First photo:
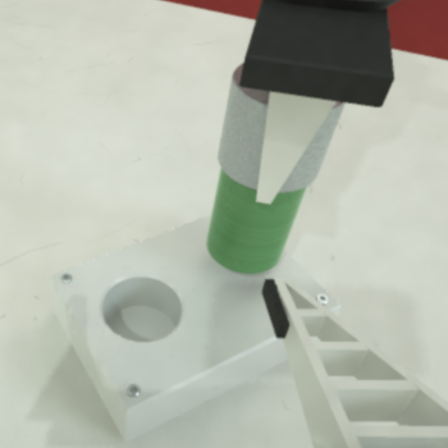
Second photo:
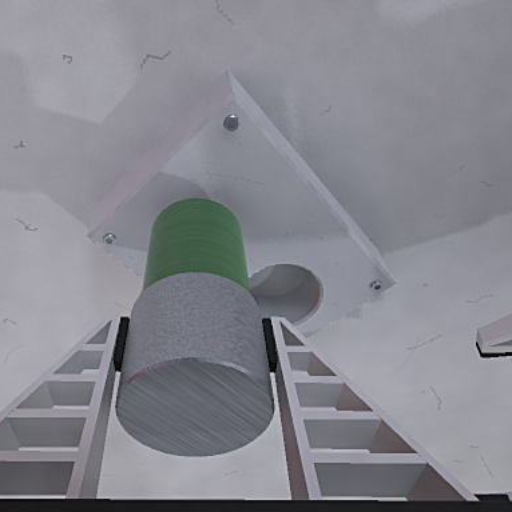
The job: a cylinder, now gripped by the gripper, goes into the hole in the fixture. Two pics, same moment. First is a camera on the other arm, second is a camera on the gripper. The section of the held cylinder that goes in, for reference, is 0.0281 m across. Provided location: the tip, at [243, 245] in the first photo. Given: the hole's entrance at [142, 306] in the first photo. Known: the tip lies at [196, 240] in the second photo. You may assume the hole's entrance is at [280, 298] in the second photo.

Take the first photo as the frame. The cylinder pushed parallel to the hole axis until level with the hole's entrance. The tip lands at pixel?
[239, 263]
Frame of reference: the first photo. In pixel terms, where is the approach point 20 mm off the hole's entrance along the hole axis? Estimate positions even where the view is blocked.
[144, 270]
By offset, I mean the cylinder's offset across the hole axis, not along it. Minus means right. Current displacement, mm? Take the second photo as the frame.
25 mm
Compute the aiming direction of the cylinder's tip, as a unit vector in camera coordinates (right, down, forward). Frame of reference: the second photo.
[0.00, -0.66, 0.75]
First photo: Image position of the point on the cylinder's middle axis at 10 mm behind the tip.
[249, 226]
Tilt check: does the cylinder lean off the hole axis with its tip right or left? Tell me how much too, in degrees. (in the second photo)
1 deg right
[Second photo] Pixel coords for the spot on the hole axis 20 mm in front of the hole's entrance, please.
[289, 336]
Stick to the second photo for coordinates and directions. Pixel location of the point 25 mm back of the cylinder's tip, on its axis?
[196, 291]
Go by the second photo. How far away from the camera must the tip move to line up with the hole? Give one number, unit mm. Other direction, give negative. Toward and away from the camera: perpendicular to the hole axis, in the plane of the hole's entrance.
36
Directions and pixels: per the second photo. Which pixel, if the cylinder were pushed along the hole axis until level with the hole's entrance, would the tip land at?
[196, 224]
